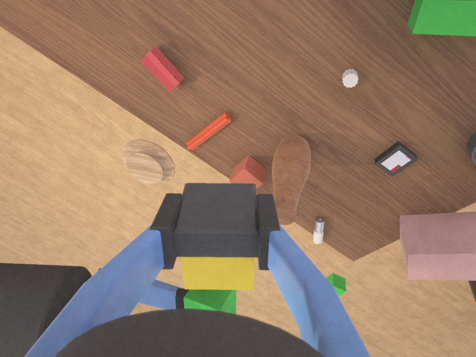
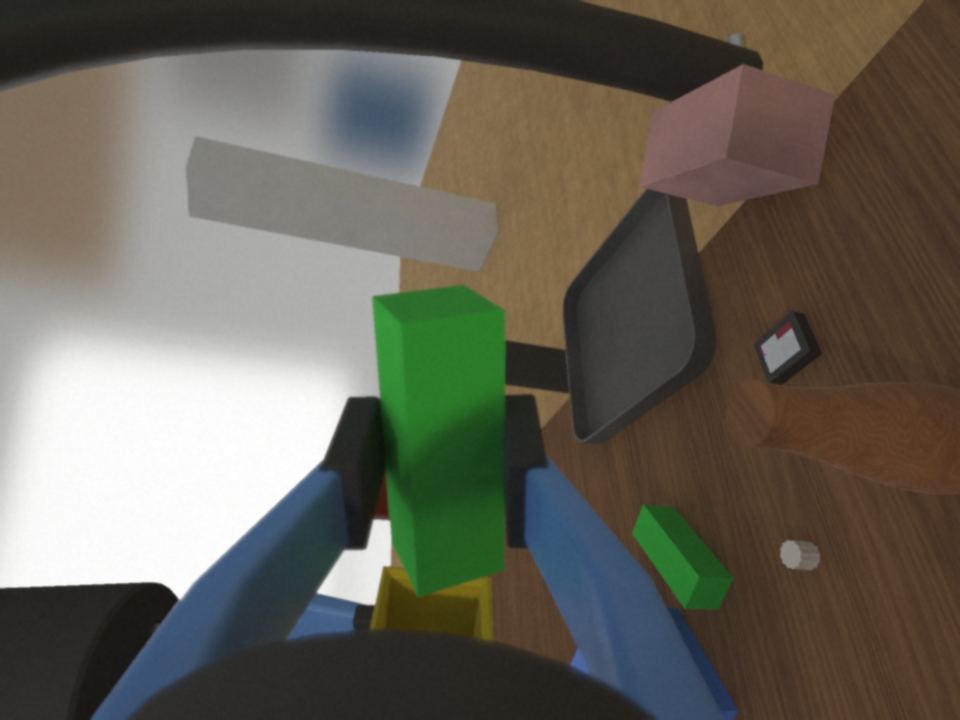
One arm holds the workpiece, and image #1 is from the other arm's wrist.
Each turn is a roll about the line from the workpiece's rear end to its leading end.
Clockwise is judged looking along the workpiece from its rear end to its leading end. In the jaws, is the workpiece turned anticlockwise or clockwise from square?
Anticlockwise
